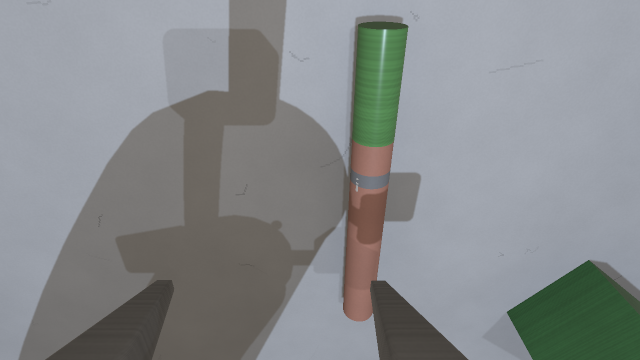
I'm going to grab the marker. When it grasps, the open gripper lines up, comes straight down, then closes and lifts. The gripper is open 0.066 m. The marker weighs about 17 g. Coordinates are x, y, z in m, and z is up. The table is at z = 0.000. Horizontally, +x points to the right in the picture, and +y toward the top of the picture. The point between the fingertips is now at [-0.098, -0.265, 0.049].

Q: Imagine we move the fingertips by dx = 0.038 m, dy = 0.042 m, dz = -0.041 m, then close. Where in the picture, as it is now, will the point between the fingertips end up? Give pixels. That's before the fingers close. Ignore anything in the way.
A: [376, 119]

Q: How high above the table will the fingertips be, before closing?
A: 0.008 m

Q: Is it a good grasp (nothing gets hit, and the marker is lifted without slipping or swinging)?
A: Yes.
